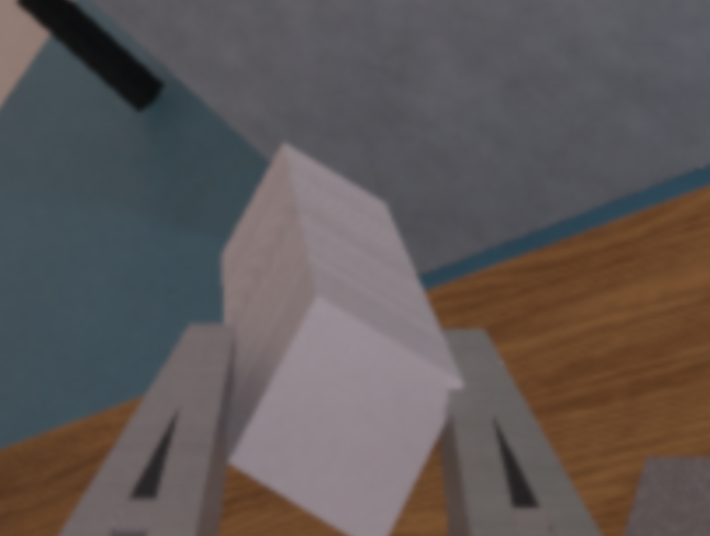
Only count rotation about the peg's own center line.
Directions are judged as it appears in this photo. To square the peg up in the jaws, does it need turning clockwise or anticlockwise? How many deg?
29° anticlockwise
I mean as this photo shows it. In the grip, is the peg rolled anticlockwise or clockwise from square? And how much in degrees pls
29° clockwise
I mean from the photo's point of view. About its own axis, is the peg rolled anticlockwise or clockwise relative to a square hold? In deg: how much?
29° clockwise
